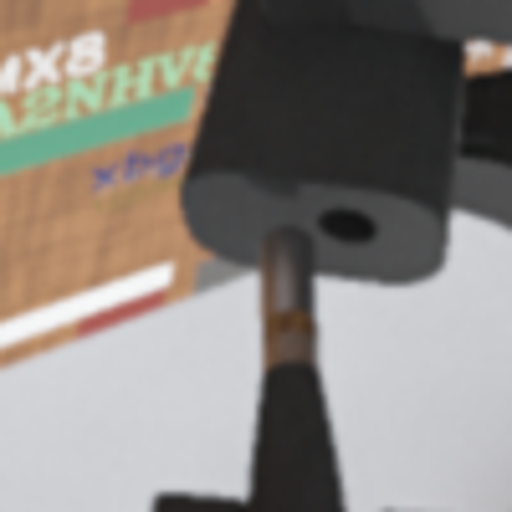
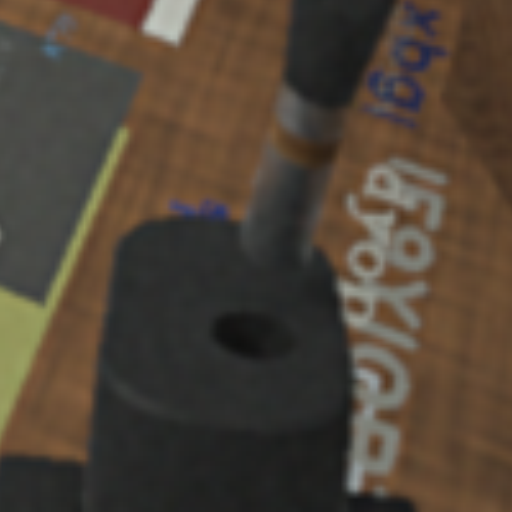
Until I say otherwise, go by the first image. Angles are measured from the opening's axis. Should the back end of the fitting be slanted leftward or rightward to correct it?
It should be slanted leftward.

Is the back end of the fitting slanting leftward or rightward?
It slants rightward.

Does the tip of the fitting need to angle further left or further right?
Further right

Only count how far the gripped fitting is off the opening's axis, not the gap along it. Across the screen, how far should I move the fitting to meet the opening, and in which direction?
6.4 mm to the right

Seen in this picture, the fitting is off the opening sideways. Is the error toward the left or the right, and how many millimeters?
Toward the left, 6.4 mm

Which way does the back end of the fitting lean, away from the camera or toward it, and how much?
Toward the camera, 11 degrees.

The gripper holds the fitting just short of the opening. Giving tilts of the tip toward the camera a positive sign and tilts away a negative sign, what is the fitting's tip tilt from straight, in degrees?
-11°

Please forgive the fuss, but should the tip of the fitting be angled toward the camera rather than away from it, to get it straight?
Yes
